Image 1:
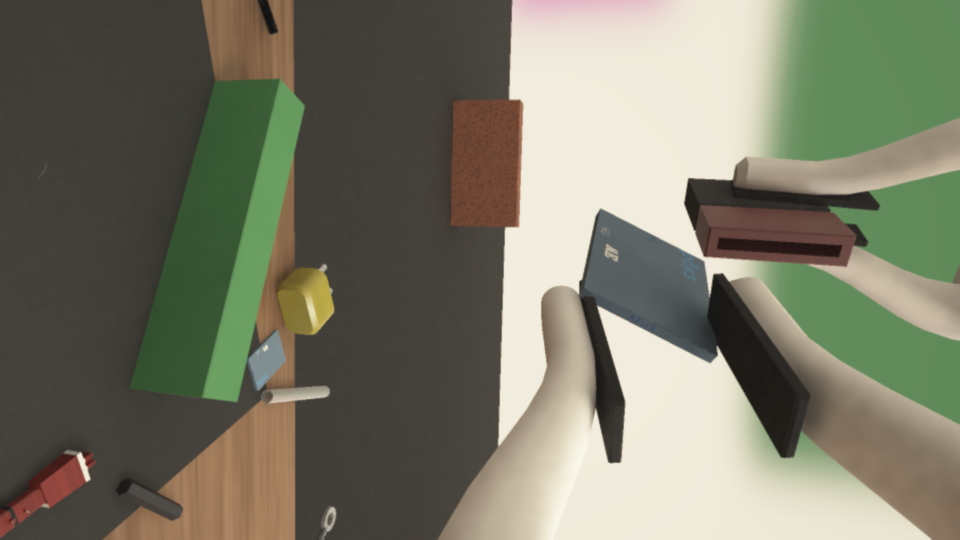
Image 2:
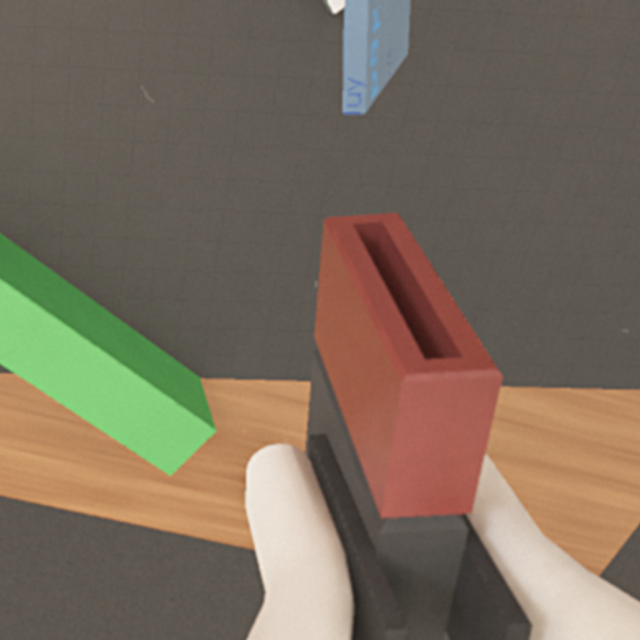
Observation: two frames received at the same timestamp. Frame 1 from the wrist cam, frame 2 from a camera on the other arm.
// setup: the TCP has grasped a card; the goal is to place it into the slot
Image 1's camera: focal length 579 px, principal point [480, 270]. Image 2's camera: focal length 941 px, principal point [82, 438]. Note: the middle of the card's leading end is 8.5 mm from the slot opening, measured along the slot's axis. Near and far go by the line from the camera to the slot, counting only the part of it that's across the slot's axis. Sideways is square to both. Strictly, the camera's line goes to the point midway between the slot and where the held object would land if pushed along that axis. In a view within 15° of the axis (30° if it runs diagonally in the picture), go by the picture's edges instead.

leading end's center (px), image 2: [378, 82]
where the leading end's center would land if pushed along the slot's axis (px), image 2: [369, 162]
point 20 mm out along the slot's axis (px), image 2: [435, 37]
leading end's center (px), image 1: [649, 238]
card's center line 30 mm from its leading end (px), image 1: [647, 319]
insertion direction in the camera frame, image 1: [0.18, -0.44, 0.88]
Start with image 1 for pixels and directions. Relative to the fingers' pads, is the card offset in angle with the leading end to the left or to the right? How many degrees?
right, 14°
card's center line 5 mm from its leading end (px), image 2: [379, 31]
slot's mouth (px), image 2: [400, 282]
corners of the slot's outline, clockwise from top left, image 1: [718, 237], [842, 245], [838, 257], [716, 249]
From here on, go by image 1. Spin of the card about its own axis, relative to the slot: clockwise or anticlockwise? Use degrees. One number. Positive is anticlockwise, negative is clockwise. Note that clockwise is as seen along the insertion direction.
-24
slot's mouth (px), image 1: [778, 247]
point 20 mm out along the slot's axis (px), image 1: [807, 291]
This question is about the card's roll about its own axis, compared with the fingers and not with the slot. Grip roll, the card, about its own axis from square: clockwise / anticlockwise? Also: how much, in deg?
clockwise, 27°
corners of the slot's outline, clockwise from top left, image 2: [352, 223], [382, 221], [463, 357], [424, 359]
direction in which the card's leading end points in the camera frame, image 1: [0.25, -0.49, 0.83]
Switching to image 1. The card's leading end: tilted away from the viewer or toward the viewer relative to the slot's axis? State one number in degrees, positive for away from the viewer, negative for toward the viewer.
-1
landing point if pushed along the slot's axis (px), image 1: [646, 222]
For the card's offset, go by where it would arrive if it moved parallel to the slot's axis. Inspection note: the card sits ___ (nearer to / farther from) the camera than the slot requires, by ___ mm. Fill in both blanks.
Nearer to, 17.0 mm
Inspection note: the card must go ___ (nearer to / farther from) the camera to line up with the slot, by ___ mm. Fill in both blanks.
Farther from, 17.0 mm
